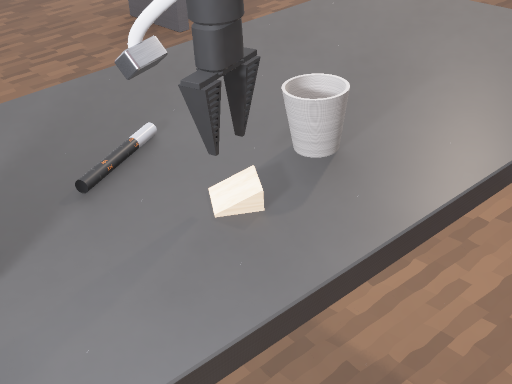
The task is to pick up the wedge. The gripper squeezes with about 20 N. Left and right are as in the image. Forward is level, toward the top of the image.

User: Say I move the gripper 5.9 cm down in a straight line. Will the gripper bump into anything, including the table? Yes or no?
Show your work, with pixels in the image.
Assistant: Path of the gripper's tip: (227, 144) to (231, 195)
Height above the table: 5.1 cm to -0.8 cm
After 4.4 cm, a finger hits the wedge at (222, 193).
Answer: Yes
